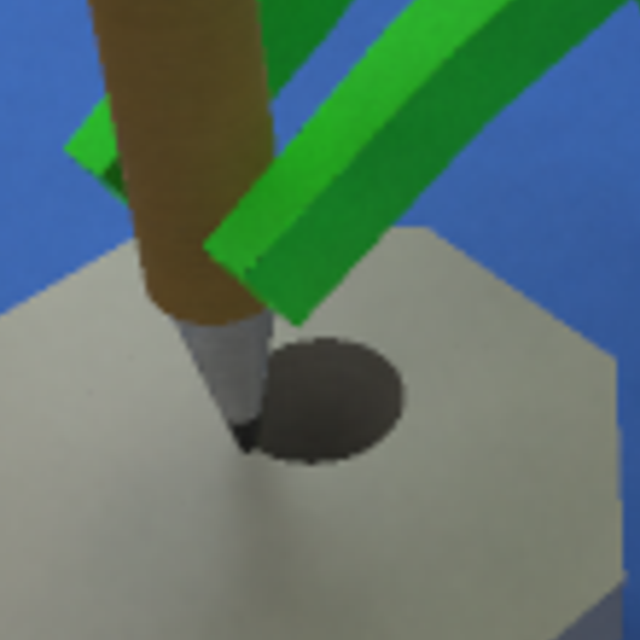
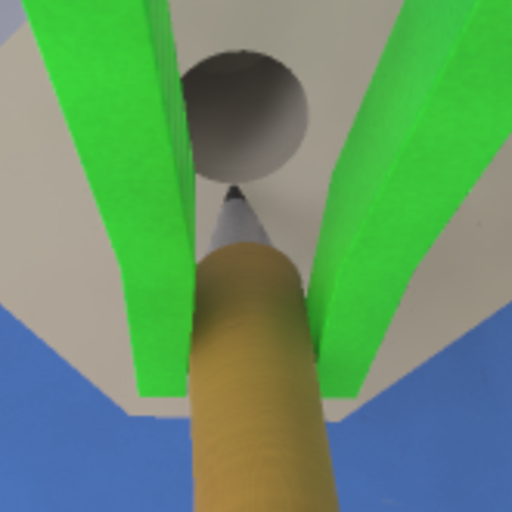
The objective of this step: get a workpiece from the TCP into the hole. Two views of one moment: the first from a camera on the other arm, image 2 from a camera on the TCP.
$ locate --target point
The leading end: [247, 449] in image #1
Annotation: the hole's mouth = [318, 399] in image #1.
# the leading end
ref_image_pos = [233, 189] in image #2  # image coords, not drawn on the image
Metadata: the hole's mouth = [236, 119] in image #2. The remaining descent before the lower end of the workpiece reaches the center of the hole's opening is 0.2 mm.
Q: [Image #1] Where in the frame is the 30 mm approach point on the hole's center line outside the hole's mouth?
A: [298, 207]
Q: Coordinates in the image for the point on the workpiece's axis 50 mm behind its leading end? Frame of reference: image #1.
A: [191, 107]
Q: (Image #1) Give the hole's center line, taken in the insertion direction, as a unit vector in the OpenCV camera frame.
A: [-0.09, 0.72, 0.69]
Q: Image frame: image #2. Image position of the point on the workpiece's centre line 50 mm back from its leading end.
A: [254, 397]
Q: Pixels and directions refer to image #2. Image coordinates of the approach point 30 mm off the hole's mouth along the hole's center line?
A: [250, 223]
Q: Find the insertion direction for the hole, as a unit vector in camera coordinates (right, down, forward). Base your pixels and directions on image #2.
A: [0.02, -0.59, 0.81]
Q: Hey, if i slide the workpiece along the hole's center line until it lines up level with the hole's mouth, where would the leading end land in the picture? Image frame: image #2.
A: [233, 188]
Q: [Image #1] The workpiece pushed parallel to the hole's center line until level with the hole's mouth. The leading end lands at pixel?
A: [247, 450]
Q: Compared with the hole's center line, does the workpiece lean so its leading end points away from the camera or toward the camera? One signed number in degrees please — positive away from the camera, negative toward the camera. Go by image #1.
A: 0
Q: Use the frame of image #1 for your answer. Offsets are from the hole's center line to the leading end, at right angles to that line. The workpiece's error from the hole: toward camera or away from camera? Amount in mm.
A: Toward camera, 6 mm.
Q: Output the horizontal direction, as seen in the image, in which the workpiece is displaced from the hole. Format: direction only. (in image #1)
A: left
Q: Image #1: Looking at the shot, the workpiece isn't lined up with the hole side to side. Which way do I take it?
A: Right
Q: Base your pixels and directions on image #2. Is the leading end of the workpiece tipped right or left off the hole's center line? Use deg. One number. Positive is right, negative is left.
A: 0
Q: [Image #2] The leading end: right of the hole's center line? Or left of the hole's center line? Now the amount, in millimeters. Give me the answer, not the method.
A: Left, 2 mm
